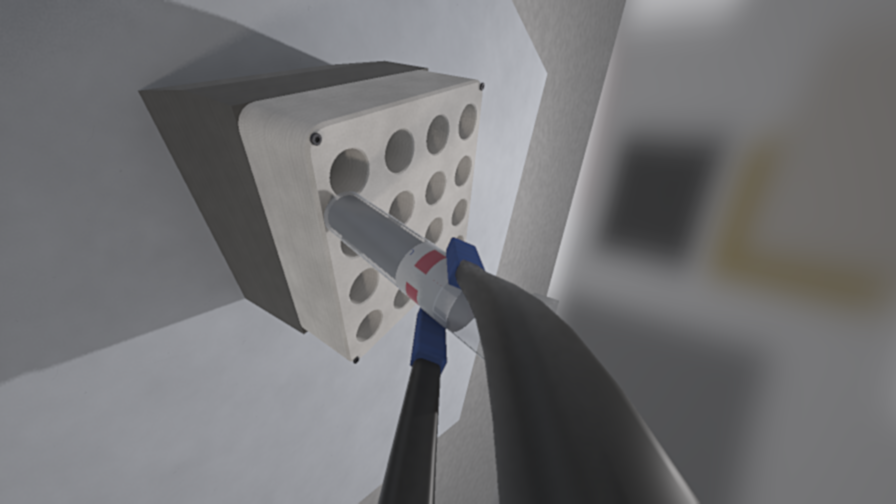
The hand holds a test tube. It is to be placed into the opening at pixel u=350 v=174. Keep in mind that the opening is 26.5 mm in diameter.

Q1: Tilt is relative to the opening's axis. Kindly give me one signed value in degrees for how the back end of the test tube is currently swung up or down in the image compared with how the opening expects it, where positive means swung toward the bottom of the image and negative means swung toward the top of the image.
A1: +8°
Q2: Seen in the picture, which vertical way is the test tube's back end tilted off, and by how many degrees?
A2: Down, 8°
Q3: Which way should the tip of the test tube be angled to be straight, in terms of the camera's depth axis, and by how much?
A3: Toward the camera, 9°
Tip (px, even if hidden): (344, 212)
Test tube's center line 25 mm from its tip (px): (372, 233)
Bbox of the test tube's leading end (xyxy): [325, 192, 362, 231]
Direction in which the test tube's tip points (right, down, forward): [-0.70, -0.46, 0.55]
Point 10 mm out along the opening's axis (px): (364, 179)
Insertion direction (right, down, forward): [-0.82, -0.37, 0.43]
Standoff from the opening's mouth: 5 mm
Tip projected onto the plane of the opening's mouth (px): (337, 209)
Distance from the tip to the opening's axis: 20 mm
